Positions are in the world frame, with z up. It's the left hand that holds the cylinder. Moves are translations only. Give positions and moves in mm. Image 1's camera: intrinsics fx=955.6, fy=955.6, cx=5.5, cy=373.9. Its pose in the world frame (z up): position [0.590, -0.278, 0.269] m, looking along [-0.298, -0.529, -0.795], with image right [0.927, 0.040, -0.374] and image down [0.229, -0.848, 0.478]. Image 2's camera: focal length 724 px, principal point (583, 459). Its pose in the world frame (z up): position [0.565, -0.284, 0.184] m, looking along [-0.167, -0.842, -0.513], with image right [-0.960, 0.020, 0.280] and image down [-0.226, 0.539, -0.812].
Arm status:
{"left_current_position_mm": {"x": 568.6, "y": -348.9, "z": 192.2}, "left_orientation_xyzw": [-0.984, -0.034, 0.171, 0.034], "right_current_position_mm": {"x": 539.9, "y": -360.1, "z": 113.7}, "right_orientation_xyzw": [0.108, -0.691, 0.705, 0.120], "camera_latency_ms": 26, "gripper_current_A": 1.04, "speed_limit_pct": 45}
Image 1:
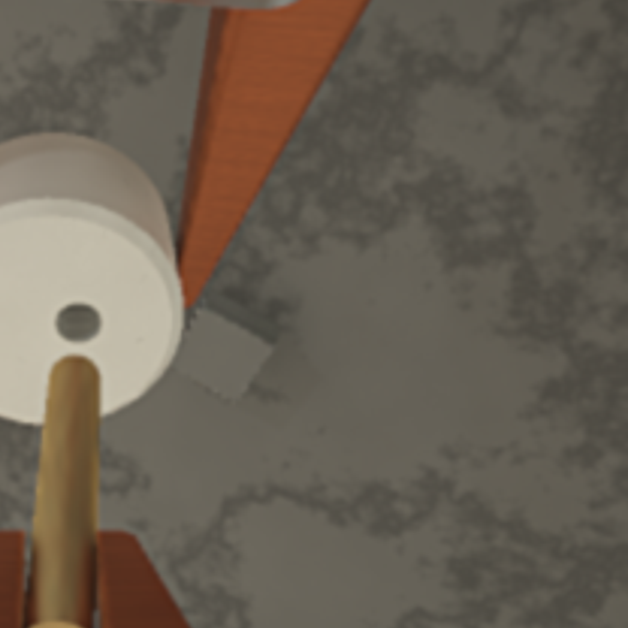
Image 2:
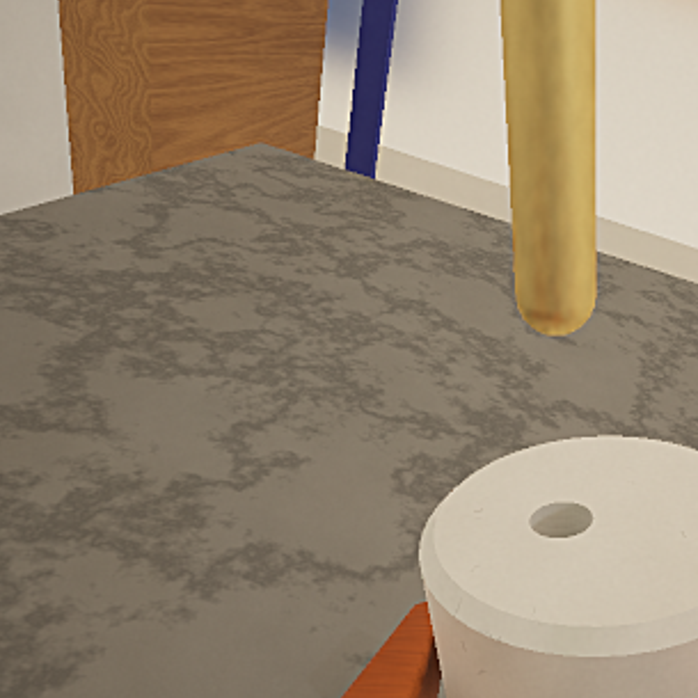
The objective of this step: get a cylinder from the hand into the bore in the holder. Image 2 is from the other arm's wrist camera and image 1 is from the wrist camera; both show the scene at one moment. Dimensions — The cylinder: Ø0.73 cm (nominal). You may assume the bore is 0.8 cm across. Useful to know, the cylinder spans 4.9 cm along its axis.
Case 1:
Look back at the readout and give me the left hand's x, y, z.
{"x": 568.6, "y": -348.9, "z": 192.2}
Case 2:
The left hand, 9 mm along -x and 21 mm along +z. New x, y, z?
{"x": 559.6, "y": -348.9, "z": 213.2}
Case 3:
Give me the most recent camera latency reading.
26 ms
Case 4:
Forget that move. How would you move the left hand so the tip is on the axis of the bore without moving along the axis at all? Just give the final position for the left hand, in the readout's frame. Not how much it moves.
{"x": 569.8, "y": -359.2, "z": 191.2}
